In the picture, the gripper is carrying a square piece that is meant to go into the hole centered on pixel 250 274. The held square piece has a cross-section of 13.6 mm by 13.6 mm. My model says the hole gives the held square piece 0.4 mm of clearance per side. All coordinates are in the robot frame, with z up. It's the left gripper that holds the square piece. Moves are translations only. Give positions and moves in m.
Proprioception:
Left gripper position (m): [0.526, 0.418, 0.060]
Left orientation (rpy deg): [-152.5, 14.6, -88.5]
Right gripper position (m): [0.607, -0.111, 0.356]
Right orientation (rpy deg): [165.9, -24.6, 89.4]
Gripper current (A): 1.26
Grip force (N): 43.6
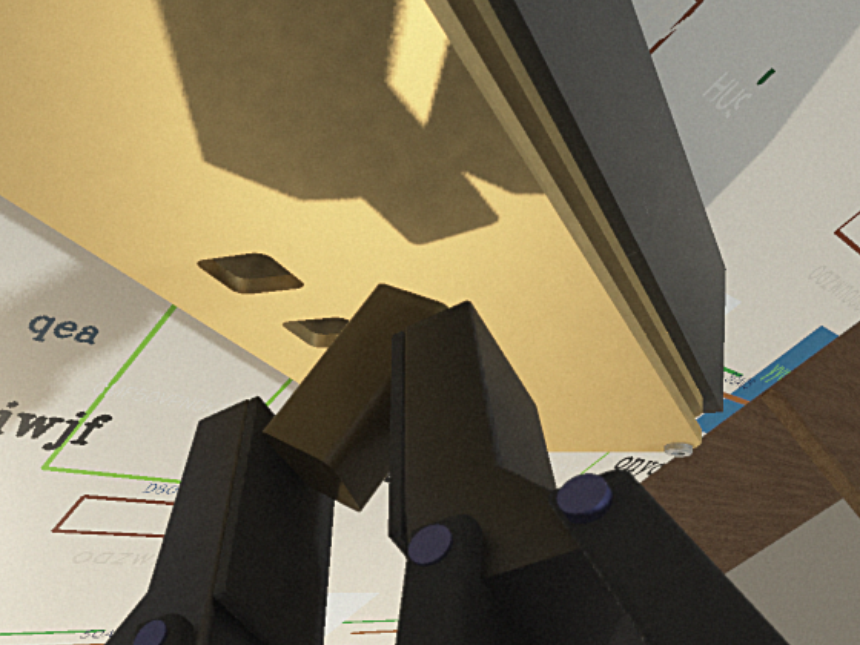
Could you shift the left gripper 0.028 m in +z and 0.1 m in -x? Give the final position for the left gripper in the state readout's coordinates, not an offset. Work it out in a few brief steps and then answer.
Now at [0.526, 0.418, 0.060]
Move by [-0.100, 0.000, 0.028]
x: 0.526 - 0.100 = 0.426
y: 0.418 + 0.000 = 0.418
z: 0.060 + 0.028 = 0.088
=> [0.426, 0.418, 0.088]
